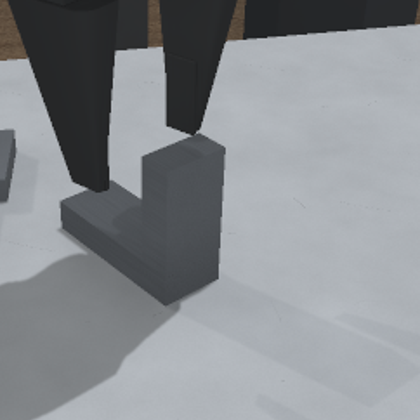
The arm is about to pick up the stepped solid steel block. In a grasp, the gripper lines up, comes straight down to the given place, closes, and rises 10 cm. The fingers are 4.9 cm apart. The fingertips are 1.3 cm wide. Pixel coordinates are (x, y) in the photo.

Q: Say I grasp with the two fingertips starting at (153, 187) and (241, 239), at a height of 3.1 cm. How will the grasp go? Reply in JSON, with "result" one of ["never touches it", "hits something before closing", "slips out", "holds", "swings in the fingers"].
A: {"result": "holds"}
